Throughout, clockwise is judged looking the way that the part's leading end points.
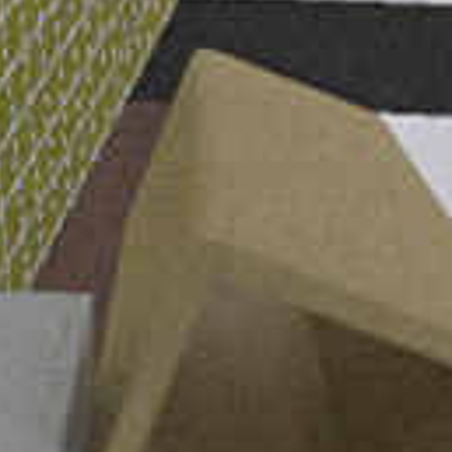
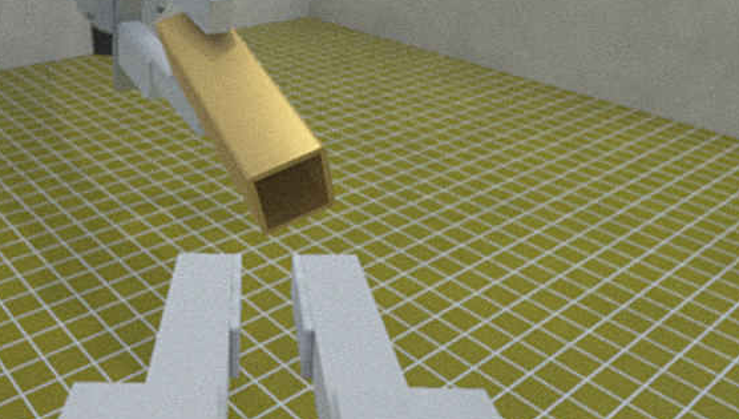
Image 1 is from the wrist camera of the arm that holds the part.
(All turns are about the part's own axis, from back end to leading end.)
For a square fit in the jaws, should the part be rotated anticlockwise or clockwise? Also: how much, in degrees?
anticlockwise, 21°
